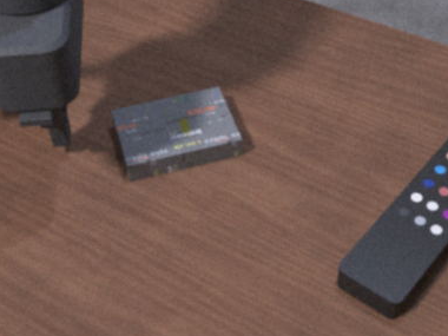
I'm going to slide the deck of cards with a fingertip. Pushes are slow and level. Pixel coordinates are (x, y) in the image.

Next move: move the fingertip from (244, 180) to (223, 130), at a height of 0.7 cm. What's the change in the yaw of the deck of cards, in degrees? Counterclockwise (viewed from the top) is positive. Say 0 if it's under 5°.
27
